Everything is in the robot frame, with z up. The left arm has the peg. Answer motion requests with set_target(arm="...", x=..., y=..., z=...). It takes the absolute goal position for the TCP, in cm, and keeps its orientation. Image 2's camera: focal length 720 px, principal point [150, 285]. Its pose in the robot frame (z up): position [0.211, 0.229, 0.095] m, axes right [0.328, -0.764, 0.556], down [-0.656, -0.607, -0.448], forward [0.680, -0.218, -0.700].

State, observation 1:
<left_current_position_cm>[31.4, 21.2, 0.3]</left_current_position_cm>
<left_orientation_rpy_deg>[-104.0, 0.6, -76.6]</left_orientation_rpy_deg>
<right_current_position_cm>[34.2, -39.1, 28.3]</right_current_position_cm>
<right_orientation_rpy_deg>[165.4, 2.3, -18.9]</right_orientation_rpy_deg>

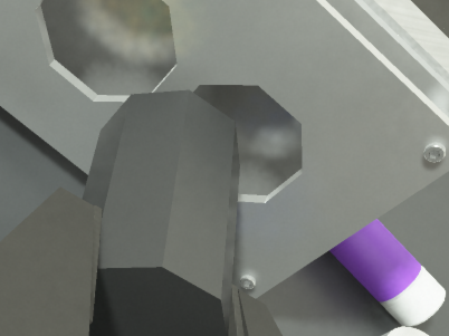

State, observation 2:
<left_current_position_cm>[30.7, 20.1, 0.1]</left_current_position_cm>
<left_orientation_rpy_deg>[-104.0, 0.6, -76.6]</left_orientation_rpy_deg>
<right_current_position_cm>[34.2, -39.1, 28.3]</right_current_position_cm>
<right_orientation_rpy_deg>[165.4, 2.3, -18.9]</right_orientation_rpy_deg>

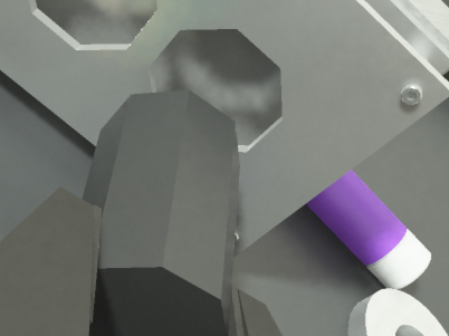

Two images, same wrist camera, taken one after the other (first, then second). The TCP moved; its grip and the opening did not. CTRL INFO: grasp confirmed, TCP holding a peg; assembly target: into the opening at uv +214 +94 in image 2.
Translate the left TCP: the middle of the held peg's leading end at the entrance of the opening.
set_target(arm="left", x=31.9, y=20.1, z=1.1)
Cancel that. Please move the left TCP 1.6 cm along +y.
set_target(arm="left", x=30.7, y=21.7, z=0.1)
